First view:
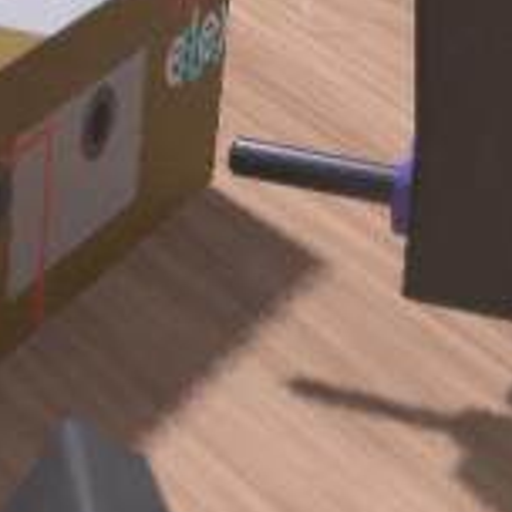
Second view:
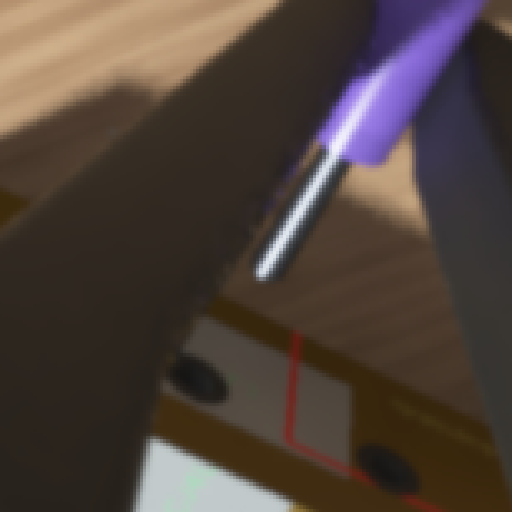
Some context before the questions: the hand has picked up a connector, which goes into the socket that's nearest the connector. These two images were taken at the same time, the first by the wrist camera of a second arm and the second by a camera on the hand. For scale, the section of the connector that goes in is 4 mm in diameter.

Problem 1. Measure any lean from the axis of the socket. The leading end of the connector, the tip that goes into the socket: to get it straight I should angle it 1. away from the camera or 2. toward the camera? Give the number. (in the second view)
2
